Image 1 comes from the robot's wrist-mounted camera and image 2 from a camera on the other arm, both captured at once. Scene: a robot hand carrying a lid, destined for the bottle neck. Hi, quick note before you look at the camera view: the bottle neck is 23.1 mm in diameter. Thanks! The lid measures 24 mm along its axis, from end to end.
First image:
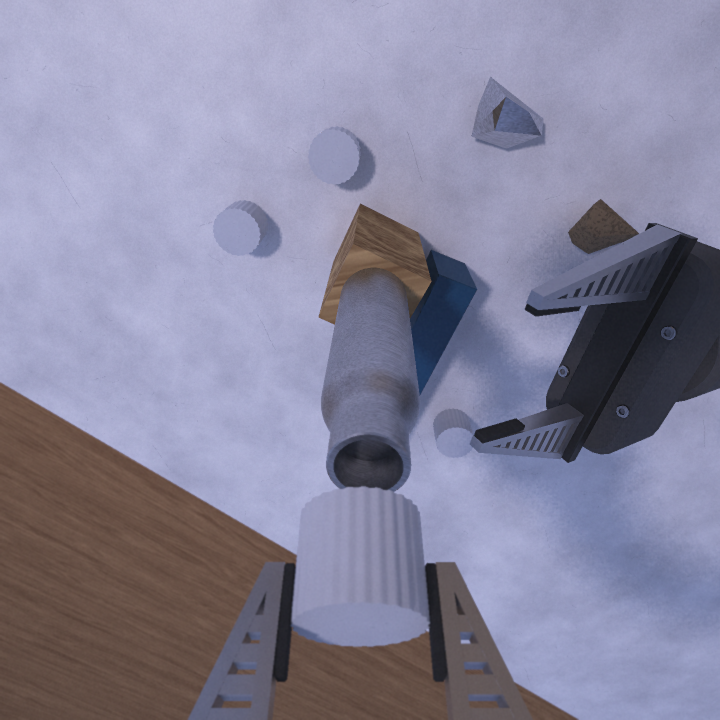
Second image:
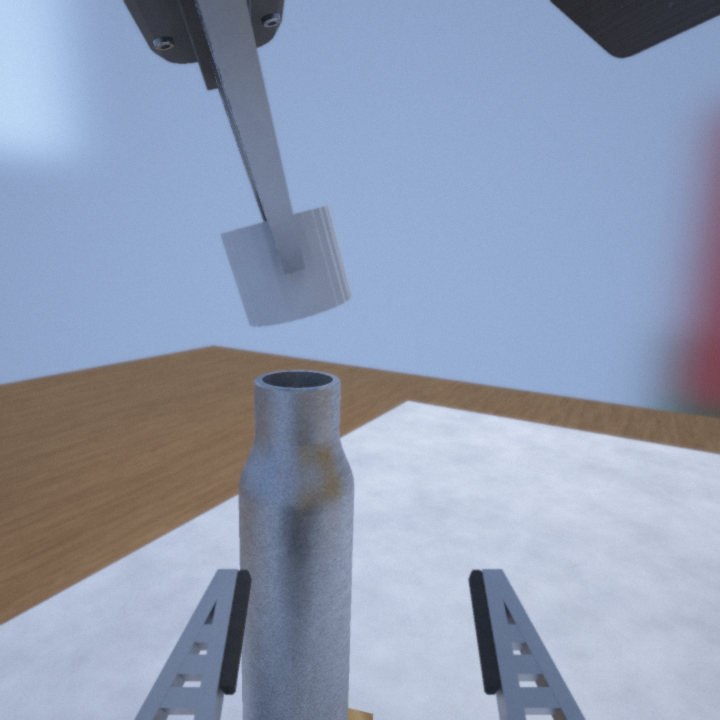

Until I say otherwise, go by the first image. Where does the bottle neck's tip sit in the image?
(368, 467)
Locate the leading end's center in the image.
(360, 517)
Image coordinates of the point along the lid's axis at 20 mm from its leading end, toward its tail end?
(360, 607)
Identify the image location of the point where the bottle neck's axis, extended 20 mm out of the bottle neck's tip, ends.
(366, 524)
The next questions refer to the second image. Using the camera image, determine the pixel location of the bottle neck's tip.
(297, 379)
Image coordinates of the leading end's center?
(300, 309)
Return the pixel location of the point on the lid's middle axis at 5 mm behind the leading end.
(295, 291)
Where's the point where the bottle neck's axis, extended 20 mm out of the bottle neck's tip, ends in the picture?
(298, 304)
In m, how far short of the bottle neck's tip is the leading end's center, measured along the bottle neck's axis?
0.0185 m
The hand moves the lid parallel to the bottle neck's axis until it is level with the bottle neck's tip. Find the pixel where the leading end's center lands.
(300, 377)
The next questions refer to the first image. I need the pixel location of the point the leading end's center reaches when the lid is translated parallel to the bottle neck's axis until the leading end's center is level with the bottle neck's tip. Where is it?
(362, 465)
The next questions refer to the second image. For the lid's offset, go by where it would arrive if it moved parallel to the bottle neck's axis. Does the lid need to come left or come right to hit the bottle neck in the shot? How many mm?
Left, 0.7 mm
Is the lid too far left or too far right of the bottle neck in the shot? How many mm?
Right, 0.7 mm
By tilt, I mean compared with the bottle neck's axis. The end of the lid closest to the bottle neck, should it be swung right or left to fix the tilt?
It should be swung left.
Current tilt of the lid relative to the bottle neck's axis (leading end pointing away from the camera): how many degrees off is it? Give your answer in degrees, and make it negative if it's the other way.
3.4
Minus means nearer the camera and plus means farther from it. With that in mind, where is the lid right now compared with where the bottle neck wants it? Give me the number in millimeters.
+1.6 mm
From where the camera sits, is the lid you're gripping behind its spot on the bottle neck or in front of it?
Behind
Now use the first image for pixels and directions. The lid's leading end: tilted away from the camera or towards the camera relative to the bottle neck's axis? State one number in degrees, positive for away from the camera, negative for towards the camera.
-16.6
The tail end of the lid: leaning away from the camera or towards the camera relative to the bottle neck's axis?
Away
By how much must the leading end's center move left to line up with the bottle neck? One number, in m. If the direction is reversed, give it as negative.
-0.0016
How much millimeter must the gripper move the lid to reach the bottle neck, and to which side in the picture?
1.6 mm to the right
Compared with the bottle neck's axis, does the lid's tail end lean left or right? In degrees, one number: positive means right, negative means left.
2.3
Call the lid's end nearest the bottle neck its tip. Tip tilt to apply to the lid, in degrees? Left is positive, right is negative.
-2.3°
